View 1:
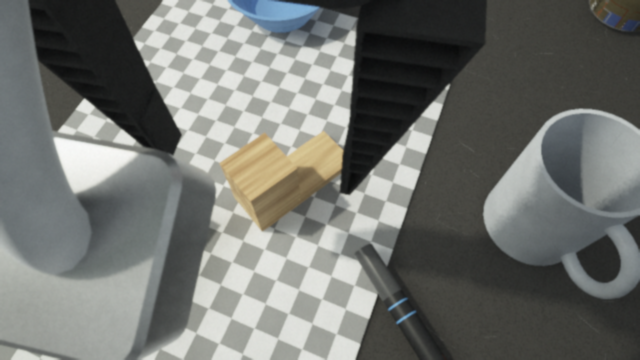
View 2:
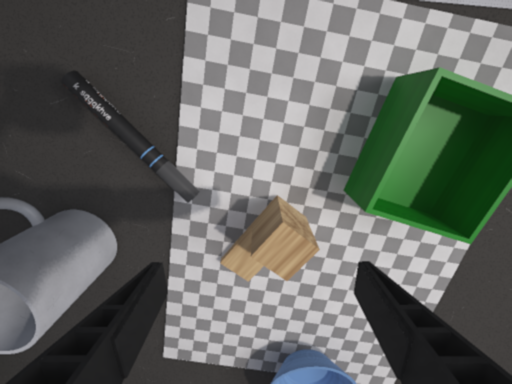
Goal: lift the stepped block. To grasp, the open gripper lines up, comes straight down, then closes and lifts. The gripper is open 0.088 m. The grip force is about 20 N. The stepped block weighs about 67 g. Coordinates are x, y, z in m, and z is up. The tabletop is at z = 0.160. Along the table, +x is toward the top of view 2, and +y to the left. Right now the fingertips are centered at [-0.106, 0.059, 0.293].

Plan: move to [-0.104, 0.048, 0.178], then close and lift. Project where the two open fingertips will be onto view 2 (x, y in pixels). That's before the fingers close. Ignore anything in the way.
[224, 192] and [321, 191]

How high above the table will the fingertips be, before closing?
0.018 m

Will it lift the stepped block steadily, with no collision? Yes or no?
No

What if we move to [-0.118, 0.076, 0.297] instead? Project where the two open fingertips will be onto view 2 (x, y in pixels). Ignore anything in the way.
[130, 303] and [318, 303]

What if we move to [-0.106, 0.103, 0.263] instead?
[109, 243] and [260, 242]
